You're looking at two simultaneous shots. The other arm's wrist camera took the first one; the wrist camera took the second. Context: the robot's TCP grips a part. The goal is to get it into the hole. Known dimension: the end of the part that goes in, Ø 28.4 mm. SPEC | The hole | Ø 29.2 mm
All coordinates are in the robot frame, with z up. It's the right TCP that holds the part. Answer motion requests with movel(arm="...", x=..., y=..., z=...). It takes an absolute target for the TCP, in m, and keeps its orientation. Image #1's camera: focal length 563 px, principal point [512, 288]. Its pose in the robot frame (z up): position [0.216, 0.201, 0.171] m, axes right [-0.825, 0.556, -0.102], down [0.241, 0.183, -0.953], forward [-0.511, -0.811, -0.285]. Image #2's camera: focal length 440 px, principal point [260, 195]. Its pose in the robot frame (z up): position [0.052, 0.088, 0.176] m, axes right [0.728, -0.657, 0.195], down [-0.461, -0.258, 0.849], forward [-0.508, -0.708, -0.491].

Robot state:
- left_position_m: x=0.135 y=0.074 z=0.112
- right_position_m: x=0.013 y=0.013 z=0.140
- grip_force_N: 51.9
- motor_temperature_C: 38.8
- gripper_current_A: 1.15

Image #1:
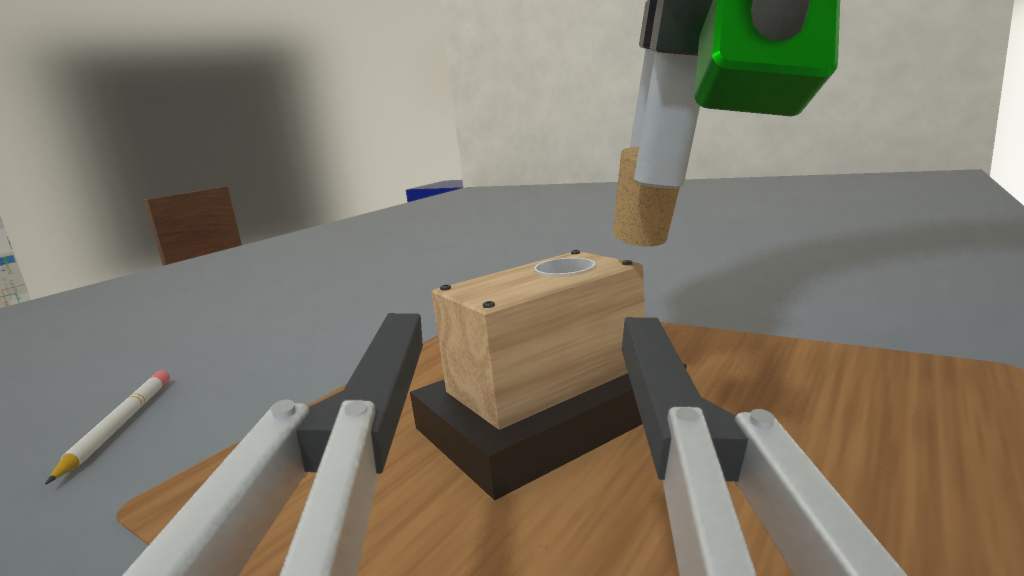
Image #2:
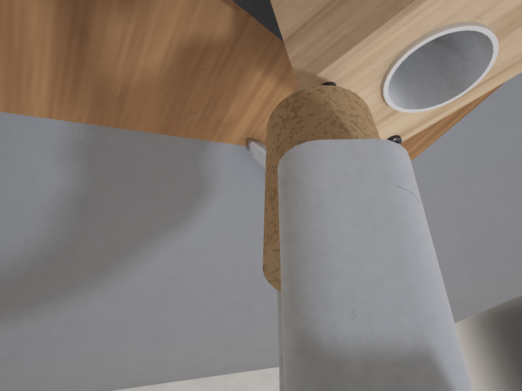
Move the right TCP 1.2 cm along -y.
movel(arm="right", x=0.013, y=0.001, z=0.140)
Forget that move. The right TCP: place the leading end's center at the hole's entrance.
movel(arm="right", x=0.041, y=-0.014, z=0.127)
